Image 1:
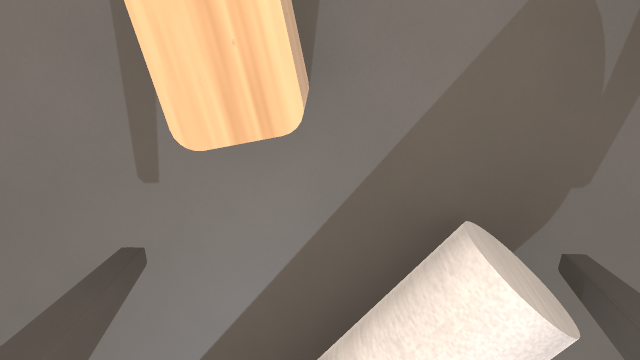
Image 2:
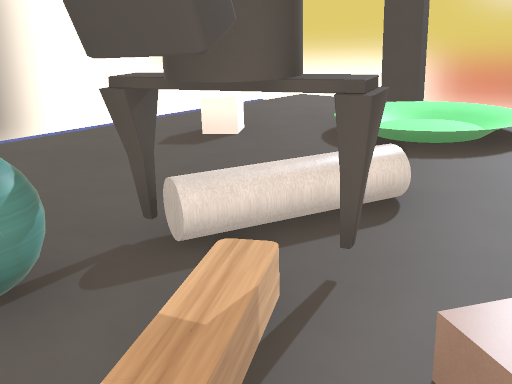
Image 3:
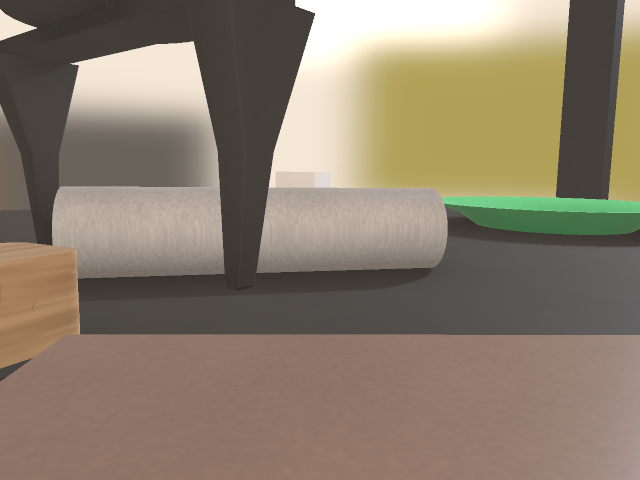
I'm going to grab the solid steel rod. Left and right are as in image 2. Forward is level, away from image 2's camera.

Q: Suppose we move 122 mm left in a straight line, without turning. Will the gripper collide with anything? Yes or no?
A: No
